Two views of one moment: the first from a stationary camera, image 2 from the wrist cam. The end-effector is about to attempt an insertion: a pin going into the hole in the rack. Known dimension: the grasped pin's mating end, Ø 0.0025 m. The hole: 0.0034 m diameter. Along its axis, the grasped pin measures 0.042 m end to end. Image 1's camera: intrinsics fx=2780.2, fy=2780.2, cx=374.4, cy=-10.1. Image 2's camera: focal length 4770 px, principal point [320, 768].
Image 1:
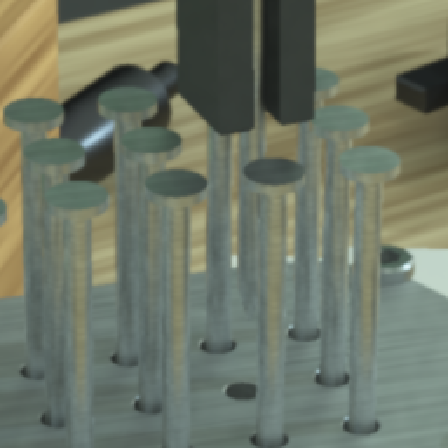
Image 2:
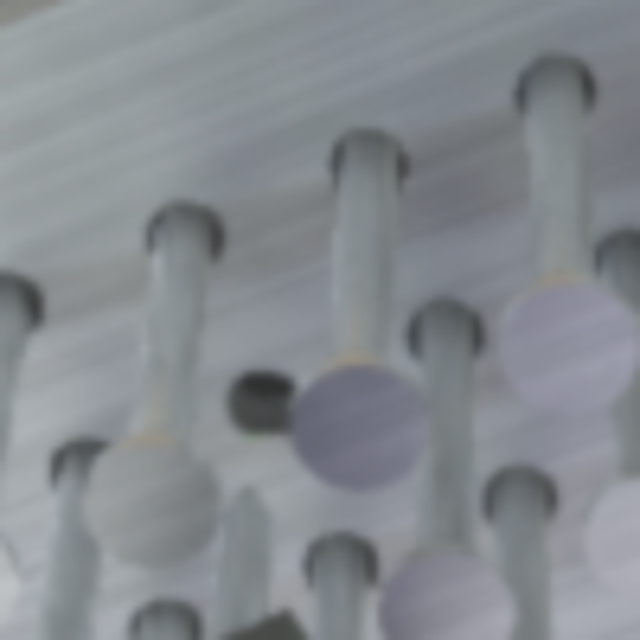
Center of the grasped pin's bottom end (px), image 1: [249, 319]
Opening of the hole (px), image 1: [242, 390]
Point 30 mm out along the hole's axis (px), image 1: [246, 104]
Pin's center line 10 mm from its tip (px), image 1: [250, 225]
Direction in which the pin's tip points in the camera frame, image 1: [-0.03, 0.92, 0.39]
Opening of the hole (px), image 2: [264, 405]
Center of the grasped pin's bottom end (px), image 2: [249, 488]
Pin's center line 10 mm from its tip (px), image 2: [240, 591]
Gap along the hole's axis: 7 mm
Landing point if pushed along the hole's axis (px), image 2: [254, 419]
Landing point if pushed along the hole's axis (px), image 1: [248, 386]
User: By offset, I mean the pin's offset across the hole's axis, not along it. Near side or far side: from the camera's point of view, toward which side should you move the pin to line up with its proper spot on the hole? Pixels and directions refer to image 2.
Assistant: Near side
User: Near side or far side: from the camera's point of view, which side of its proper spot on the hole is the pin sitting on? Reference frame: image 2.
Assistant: Far side
